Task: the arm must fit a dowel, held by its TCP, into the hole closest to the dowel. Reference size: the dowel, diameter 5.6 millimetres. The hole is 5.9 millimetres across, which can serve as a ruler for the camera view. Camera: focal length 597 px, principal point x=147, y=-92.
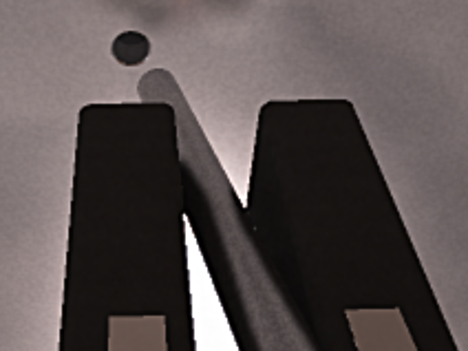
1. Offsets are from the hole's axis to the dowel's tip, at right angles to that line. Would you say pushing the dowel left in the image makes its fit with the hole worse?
No
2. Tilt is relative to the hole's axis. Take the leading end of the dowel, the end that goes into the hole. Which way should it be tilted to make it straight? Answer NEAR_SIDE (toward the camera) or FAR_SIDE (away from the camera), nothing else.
NEAR_SIDE
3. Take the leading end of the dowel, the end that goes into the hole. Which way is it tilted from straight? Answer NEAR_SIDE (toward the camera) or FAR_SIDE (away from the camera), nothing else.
FAR_SIDE
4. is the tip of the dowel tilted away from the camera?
yes
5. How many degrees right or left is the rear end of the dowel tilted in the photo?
11° right.
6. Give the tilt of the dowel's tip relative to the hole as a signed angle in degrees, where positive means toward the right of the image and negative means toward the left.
-11°
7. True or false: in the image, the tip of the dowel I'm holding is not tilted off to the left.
False
